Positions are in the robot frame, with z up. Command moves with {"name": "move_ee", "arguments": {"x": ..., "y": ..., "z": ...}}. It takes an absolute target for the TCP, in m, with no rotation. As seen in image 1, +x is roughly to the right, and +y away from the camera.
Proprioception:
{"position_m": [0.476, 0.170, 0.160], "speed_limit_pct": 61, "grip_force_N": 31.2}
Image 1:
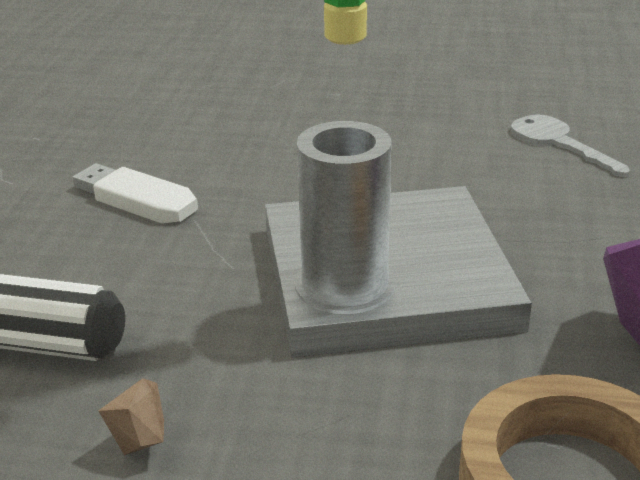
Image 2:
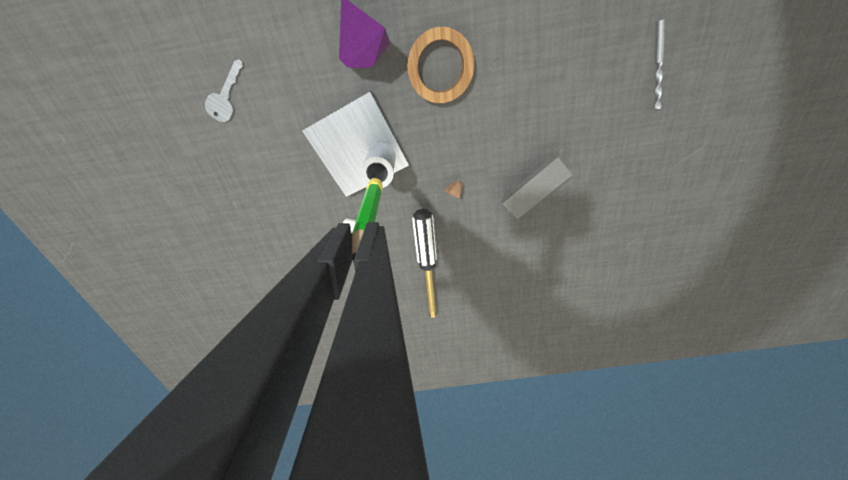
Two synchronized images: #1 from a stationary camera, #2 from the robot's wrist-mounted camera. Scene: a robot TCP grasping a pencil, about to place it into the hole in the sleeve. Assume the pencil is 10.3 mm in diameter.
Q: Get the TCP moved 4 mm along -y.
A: {"name": "move_ee", "arguments": {"x": 0.476, "y": 0.166, "z": 0.160}}
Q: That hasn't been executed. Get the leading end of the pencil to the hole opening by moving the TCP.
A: {"name": "move_ee", "arguments": {"x": 0.475, "y": 0.172, "z": 0.131}}
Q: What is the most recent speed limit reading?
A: 61%
